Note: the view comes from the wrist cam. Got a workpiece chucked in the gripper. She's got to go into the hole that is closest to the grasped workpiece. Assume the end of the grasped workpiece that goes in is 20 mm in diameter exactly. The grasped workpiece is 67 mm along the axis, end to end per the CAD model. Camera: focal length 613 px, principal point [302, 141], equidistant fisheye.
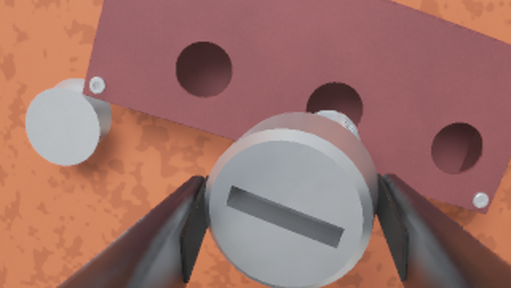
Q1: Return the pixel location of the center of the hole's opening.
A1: [334, 110]
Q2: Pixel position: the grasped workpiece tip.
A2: [329, 140]
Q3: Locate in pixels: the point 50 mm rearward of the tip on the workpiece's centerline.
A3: [299, 191]
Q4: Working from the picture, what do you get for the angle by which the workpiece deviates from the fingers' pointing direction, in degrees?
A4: 12 degrees
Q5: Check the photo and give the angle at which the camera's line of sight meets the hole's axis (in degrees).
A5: 15 degrees
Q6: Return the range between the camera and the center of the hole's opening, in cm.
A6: 22.1 cm
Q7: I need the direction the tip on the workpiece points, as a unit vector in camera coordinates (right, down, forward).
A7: [0.19, -0.25, 0.95]
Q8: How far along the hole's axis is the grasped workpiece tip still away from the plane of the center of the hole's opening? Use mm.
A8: 28 mm
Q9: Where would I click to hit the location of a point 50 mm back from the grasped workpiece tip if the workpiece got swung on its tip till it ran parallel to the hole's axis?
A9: [342, 203]
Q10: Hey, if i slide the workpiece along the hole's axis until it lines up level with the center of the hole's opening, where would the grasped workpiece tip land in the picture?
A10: [325, 116]
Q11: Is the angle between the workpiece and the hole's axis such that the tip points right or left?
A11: Right
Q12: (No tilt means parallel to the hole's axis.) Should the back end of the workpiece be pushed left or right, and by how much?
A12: Right, 11°
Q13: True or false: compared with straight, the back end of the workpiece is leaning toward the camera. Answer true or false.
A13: true
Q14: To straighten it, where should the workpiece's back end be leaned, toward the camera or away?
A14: It should be leaned away from the camera.
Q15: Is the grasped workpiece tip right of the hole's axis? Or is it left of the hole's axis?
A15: Left
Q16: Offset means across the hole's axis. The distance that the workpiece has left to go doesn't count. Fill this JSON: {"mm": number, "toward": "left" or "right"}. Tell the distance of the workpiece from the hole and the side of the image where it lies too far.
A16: {"mm": 4, "toward": "left"}
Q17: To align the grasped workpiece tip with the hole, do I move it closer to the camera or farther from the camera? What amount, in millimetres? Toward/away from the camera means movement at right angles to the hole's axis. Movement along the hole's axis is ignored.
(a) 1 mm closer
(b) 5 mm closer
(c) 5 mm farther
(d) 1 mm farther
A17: a
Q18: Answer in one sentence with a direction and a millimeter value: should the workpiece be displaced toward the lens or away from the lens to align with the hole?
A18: It should be displaced 1 mm toward the lens.
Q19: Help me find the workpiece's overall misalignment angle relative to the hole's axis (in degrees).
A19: 12 degrees
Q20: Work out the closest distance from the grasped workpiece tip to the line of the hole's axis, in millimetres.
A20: 4 mm
